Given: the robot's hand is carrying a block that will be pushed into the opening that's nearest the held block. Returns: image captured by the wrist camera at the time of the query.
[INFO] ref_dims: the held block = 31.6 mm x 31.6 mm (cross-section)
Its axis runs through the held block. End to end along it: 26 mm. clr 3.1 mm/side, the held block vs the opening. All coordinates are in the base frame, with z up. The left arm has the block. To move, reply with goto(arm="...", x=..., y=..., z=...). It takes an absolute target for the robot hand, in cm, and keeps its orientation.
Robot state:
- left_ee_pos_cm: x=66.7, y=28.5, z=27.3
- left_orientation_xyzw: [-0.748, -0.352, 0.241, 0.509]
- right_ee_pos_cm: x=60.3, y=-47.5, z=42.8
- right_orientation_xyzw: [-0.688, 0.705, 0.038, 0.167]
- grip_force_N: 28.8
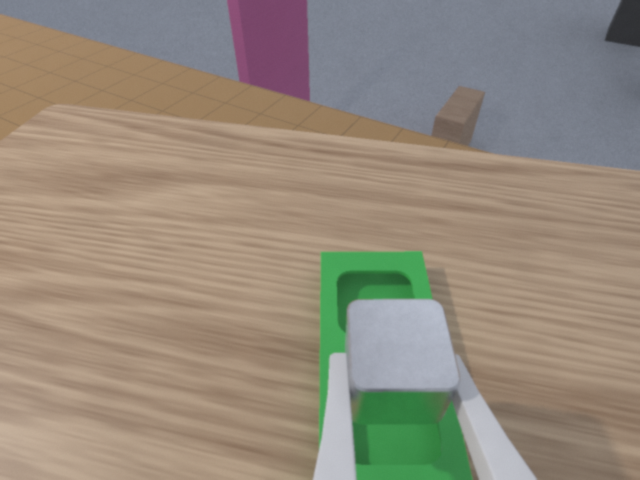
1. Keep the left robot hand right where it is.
goto(arm="left", x=66.7, y=28.5, z=27.3)
